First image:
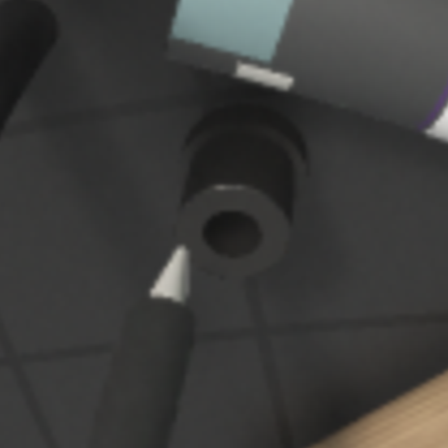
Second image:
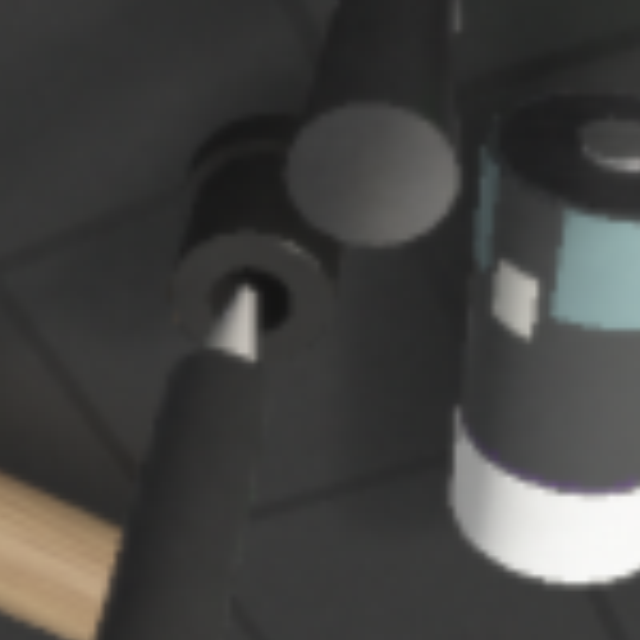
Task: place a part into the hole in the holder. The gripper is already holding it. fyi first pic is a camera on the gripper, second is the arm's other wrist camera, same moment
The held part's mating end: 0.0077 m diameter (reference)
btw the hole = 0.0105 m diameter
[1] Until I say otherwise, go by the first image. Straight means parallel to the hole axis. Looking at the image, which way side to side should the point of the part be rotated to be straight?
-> Left
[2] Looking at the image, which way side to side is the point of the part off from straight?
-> Right
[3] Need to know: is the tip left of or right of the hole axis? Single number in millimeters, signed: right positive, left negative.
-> -8.0
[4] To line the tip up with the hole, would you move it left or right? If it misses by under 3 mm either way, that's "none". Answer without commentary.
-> right
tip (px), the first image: [182, 250]
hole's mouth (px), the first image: [232, 234]
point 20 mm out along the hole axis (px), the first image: [220, 303]
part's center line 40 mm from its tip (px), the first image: [135, 415]
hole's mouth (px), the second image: [250, 301]
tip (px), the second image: [244, 292]
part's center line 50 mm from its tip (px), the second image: [171, 585]
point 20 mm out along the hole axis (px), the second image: [229, 402]
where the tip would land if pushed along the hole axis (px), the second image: [254, 248]
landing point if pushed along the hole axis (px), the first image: [188, 220]
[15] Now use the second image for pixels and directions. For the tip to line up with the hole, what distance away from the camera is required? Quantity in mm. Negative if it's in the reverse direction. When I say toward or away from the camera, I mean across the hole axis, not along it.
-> +8.0
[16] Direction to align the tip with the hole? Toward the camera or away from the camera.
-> away
